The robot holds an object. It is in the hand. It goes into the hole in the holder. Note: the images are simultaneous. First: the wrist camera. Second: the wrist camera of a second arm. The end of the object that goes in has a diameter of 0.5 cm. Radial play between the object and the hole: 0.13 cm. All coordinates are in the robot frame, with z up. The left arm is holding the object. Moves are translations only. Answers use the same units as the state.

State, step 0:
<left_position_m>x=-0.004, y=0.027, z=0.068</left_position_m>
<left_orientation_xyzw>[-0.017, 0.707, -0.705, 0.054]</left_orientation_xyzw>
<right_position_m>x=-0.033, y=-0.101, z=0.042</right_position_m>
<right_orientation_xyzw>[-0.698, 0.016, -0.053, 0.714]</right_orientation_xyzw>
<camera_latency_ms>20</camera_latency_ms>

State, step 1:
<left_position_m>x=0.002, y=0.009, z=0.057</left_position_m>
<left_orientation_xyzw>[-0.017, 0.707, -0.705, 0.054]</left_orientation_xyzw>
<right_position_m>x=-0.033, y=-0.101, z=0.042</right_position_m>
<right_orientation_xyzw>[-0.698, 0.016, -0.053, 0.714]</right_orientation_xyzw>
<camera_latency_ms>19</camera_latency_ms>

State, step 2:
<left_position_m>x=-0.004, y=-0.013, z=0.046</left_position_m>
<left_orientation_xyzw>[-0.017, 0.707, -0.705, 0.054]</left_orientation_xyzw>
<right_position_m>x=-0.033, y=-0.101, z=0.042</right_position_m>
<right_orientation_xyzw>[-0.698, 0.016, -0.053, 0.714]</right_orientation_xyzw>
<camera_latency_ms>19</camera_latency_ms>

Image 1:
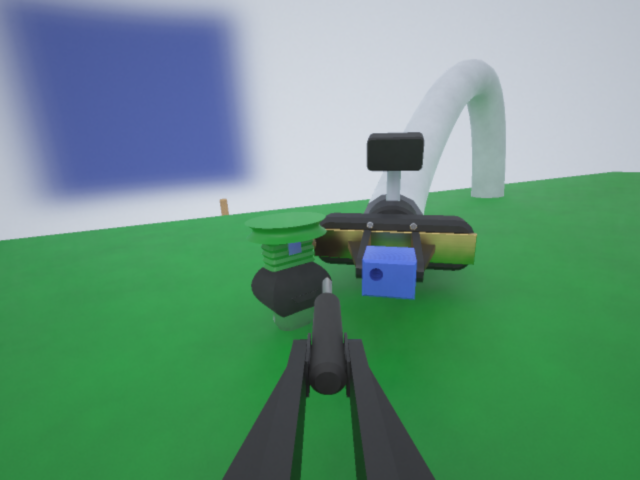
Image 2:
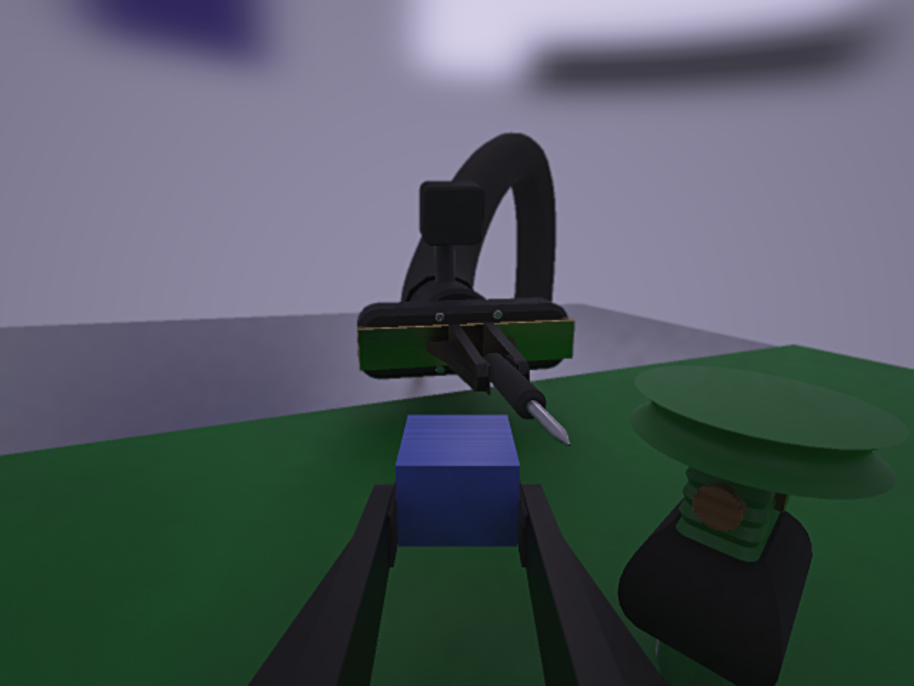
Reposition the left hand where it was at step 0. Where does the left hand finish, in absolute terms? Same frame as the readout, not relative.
x=-0.004, y=0.027, z=0.068
